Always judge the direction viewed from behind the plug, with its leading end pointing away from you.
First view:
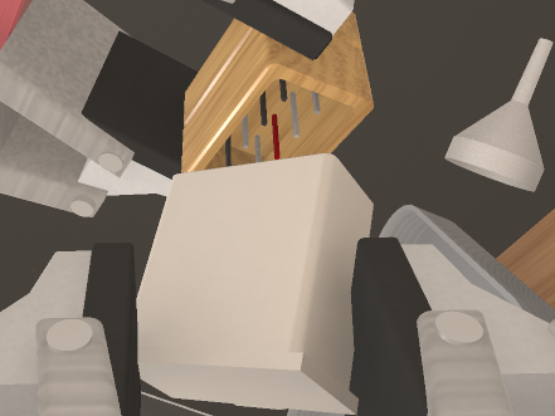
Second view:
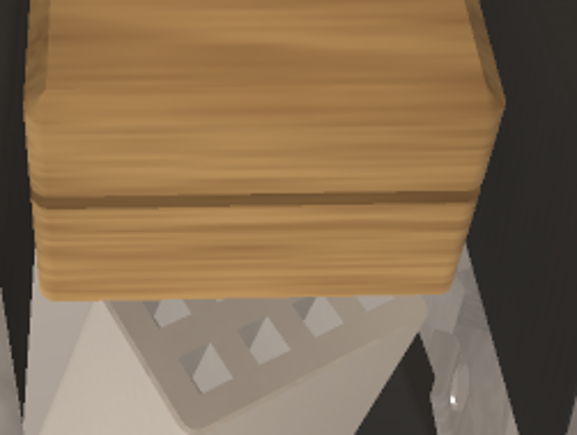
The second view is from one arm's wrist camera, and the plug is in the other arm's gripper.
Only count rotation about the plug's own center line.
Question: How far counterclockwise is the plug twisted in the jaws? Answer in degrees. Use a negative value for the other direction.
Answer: 35
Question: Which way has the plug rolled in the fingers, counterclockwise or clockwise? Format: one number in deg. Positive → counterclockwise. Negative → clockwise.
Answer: 35
